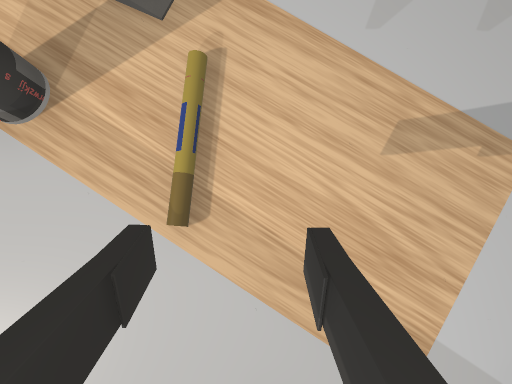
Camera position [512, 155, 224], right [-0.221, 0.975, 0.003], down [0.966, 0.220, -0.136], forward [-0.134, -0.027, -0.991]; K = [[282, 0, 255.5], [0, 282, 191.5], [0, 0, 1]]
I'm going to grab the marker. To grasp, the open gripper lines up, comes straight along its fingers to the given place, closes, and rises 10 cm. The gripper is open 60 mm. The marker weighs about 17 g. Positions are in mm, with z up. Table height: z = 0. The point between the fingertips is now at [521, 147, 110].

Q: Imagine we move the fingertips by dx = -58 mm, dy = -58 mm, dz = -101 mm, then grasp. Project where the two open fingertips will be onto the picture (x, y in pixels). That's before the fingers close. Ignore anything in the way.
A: [147, 150] and [224, 151]

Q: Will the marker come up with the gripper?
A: Yes

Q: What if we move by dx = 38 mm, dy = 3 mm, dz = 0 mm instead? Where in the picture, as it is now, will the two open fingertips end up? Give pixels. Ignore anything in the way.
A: [135, 348] and [294, 350]

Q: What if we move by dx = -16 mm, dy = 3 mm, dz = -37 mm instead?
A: [191, 215] and [303, 216]

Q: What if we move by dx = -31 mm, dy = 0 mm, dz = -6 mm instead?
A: [178, 176] and [316, 178]

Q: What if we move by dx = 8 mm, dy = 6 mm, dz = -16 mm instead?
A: [174, 264] and [307, 266]

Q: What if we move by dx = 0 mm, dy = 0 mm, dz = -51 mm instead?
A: [185, 242] and [289, 244]

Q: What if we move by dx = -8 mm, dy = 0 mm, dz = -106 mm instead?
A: [205, 228] and [283, 230]

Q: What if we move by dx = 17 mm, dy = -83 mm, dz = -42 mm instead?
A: [26, 239] and [136, 241]
